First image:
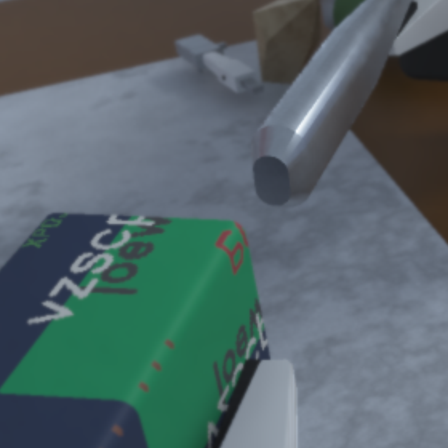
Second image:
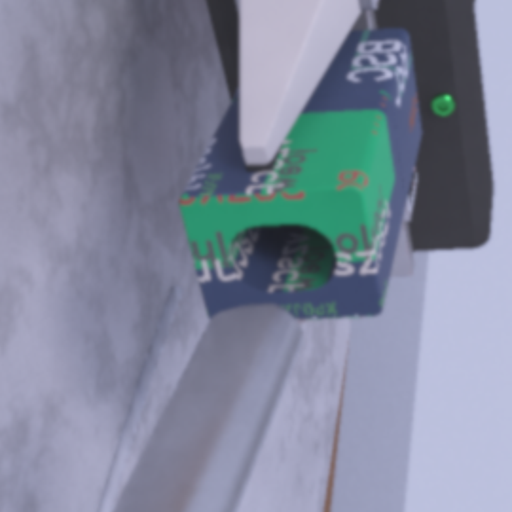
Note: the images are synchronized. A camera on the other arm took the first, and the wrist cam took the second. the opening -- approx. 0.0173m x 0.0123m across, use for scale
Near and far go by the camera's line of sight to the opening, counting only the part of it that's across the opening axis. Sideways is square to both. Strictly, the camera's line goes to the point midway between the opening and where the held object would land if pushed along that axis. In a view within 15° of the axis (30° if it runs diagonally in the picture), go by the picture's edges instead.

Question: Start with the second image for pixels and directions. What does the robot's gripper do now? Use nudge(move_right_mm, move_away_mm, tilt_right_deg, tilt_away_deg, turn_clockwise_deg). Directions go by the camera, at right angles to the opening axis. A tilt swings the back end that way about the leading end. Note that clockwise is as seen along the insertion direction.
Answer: nudge(-0.2, 5.5, 3, -1, 3)
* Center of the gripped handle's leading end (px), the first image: x=271, y=181
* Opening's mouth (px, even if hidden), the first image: x=167, y=313
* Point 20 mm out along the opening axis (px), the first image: x=227, y=217
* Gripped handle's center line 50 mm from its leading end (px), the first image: x=366, y=40
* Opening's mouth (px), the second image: x=282, y=258
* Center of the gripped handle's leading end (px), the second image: x=262, y=319
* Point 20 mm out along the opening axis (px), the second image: x=257, y=327
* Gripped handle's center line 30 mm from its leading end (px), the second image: x=202, y=452
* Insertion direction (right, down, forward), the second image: [0.00, -0.57, 0.82]
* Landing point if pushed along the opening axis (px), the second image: x=294, y=230
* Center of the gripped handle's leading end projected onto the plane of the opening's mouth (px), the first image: x=202, y=297
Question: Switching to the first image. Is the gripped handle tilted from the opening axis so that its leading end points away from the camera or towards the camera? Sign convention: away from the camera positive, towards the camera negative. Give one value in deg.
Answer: -2
